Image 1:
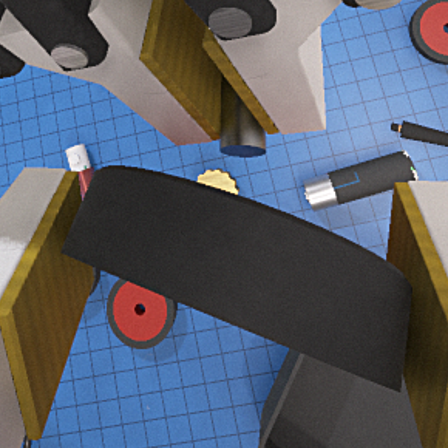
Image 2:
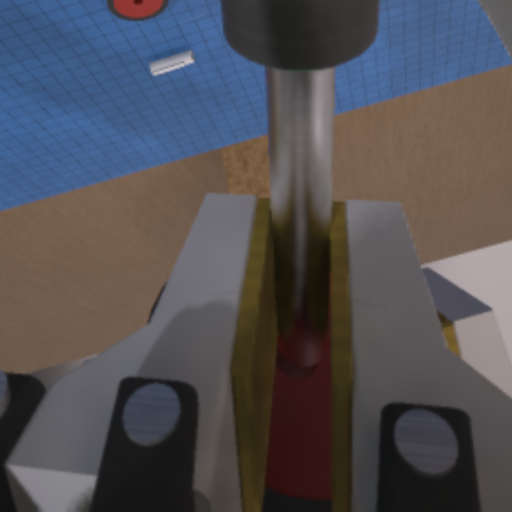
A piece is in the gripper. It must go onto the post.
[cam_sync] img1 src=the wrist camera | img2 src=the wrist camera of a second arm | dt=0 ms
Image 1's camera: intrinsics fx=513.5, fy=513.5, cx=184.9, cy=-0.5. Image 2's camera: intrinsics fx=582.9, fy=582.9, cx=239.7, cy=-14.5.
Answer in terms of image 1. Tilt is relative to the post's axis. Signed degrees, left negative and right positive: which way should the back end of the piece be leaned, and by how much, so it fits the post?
+16°
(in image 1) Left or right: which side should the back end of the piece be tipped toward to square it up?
Right
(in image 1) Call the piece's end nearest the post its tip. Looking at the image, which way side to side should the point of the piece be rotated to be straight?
Left
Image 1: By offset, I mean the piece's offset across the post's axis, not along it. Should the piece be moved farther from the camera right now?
No
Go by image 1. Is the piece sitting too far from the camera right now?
Yes
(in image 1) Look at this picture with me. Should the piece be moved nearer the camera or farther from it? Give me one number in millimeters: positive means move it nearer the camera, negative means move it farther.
+3.7 mm
